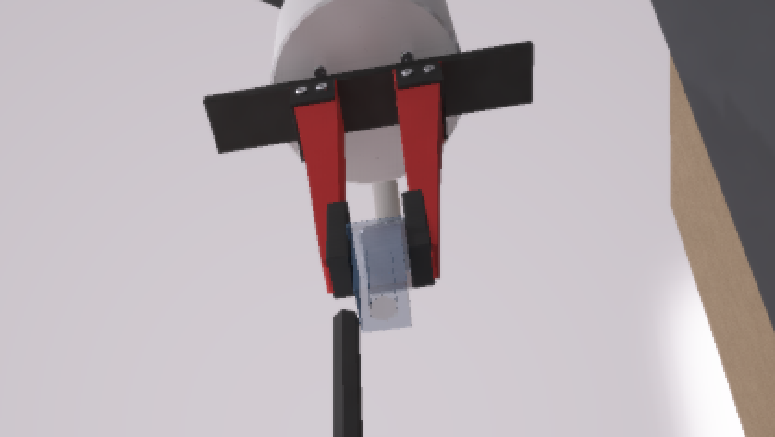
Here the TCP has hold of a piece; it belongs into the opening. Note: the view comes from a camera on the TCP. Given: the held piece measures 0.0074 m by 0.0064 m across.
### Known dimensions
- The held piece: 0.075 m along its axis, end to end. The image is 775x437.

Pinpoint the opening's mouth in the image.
(383, 308)
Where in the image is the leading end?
(346, 318)
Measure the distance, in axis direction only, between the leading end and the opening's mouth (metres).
0.002 m
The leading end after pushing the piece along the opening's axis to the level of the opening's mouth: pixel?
(346, 314)
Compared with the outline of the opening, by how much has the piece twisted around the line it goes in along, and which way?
Anticlockwise, 9°.
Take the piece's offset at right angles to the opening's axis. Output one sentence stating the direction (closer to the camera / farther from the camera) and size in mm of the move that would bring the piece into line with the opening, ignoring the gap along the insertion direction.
Move it 1 mm closer to the camera.
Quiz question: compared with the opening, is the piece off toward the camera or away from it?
Away from it
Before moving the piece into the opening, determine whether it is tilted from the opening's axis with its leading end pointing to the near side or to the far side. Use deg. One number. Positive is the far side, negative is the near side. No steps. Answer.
-1
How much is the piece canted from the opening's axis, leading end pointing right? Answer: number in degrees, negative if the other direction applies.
1
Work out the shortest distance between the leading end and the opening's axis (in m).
0.011 m
